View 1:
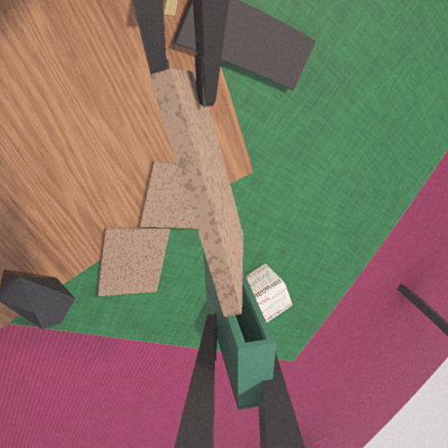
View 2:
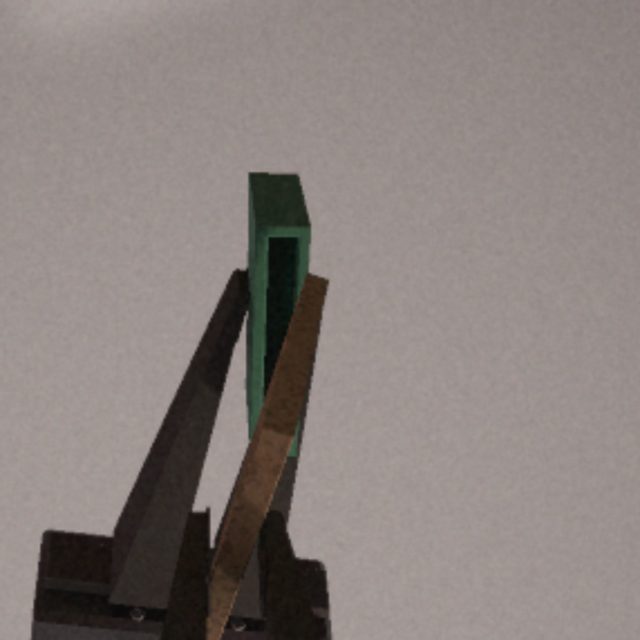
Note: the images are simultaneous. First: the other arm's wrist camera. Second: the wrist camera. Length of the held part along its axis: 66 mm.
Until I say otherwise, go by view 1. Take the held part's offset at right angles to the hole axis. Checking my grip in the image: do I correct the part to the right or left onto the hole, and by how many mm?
Left, 0.7 mm
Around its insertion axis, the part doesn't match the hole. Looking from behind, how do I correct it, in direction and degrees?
Counter-clockwise by 13.8°
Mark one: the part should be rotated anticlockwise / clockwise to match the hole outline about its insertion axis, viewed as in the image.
anticlockwise
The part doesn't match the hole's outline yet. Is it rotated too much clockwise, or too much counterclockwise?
It's rotated too much clockwise.
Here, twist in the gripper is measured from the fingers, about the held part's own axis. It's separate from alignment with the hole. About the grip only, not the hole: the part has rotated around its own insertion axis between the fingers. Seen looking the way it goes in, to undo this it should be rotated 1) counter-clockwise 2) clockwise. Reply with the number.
1
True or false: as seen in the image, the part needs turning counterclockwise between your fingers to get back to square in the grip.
True
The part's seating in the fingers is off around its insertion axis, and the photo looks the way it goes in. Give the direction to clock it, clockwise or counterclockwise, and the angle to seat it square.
counterclockwise, 14.6°
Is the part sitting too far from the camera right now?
No
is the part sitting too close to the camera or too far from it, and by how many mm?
too close to the camera, 3.5 mm
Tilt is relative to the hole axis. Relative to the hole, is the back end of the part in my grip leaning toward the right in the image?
No
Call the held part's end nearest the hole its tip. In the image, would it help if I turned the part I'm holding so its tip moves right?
No
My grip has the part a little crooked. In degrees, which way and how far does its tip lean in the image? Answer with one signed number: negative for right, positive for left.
-12.9°
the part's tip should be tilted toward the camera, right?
no
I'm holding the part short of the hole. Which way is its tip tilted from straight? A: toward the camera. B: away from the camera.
A
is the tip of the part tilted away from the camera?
no
